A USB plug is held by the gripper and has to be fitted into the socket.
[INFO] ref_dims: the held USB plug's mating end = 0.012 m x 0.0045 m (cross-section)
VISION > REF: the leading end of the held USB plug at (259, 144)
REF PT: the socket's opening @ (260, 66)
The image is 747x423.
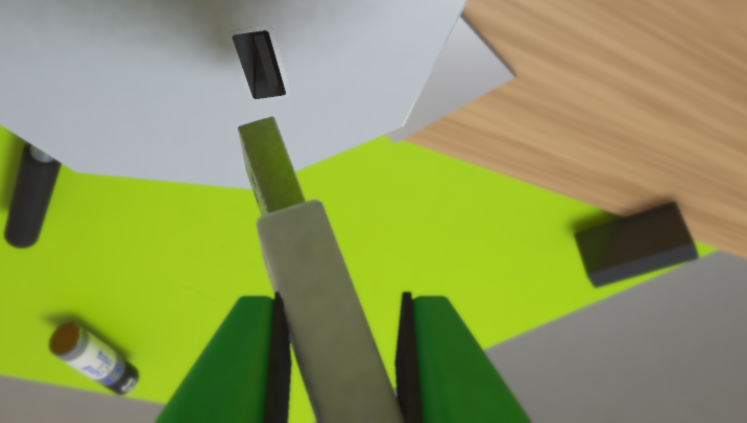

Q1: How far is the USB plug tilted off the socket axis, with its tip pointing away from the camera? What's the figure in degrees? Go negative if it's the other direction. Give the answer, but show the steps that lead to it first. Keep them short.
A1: If it were straight, the USB plug would be seen about 51° from end-on
It's seen about 62° from end-on
Its rear end leans 62 - 51 = 11° away from the camera, so its tip points towards the camera
Final answer: -11
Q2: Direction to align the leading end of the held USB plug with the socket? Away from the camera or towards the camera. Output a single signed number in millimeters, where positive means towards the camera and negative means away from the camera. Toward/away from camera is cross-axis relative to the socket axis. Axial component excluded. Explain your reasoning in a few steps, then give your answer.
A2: Tip at (259, 144), socket at (260, 66)
Gap along the axis ≈ 14.4 mm
Pushed straight in, it lands at (259, 62)
Its miss has a component of 3.8 px towards the camera
Scale that way ≈ 5.35 px/mm
Offset = 3.8 / 5.35 = 0.7 mm
Final answer: -0.7
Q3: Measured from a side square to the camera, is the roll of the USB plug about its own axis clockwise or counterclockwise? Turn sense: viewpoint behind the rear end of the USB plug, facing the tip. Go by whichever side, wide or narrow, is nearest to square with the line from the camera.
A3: Clockwise
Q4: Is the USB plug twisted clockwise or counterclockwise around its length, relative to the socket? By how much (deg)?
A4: 7° clockwise
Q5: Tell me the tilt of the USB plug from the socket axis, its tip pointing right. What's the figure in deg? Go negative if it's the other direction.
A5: -17
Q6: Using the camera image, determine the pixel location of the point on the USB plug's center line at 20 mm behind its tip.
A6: (312, 294)
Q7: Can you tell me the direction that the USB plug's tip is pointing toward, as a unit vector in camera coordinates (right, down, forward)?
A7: [-0.35, -0.85, 0.40]
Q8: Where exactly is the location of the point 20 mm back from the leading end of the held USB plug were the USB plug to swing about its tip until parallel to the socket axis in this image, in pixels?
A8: (258, 291)
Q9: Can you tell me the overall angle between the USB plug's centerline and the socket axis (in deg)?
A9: 20
